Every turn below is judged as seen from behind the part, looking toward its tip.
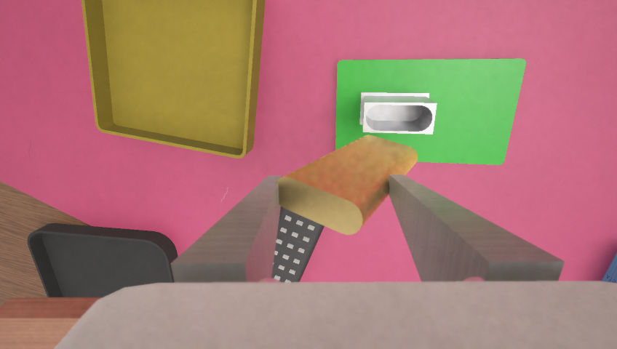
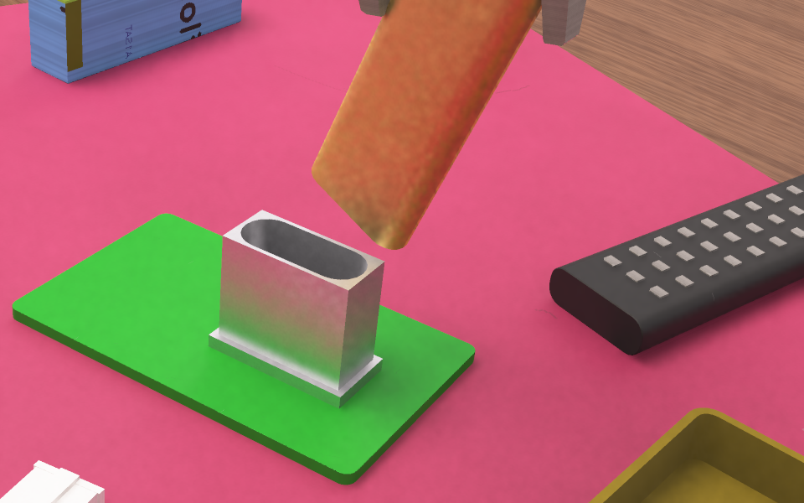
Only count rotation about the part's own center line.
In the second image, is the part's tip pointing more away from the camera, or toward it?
away

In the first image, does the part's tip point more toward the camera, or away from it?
away

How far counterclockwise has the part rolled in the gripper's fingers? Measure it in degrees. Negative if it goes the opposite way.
-11

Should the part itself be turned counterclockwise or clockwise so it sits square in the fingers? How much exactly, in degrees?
counterclockwise, 11°
